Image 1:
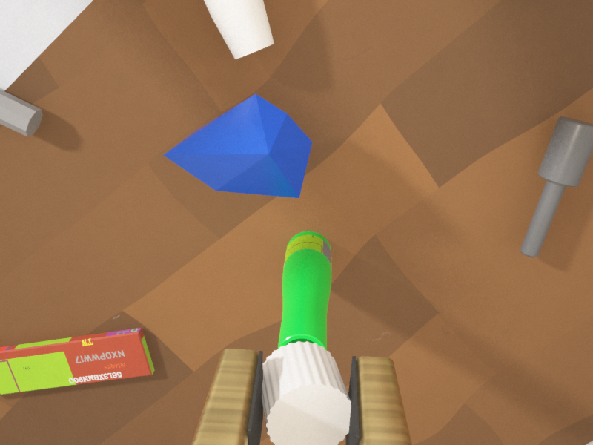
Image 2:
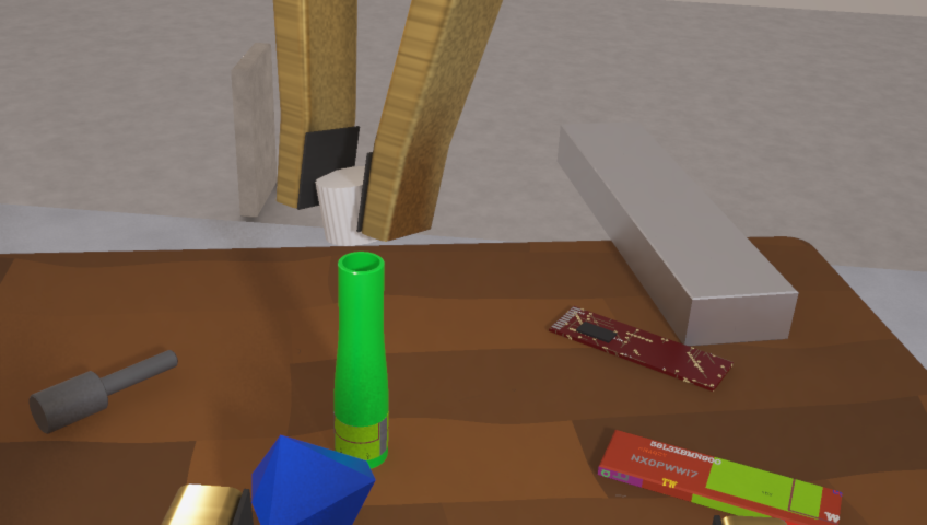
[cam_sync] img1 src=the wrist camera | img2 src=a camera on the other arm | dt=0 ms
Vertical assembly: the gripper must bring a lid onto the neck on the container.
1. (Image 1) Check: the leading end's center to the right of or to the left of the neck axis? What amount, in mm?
Left, 0.6 mm
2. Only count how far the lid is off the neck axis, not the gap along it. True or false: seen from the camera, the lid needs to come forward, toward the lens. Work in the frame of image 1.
False
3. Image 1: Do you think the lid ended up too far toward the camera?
Yes
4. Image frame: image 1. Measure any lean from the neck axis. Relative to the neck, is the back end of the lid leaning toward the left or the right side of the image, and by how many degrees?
Toward the right side, 12 degrees
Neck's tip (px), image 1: [301, 356]
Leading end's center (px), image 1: [298, 375]
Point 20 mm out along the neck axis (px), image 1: [298, 402]
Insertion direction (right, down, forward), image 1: [0.04, -0.34, 0.94]
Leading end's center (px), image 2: [360, 232]
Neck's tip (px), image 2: [361, 262]
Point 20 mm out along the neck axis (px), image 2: [361, 201]
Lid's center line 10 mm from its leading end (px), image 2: [355, 200]
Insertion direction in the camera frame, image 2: [-0.05, 0.88, 0.48]
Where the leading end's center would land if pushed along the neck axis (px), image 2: [360, 263]
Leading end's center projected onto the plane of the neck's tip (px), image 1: [300, 353]
